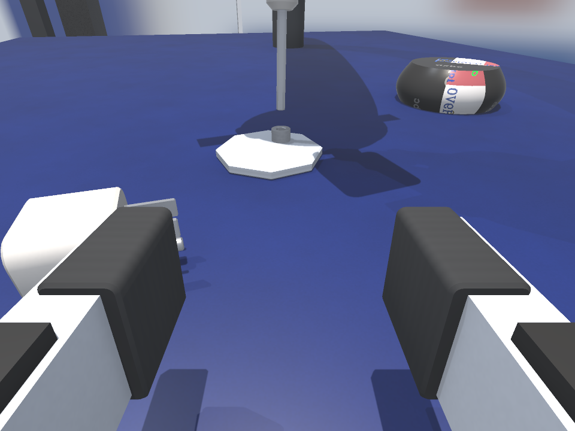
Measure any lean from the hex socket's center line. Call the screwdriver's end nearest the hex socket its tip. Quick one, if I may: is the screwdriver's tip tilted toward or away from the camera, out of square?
Toward
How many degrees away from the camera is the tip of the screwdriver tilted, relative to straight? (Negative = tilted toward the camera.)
-7°
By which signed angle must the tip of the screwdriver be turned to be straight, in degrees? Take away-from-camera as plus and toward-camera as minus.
+7°
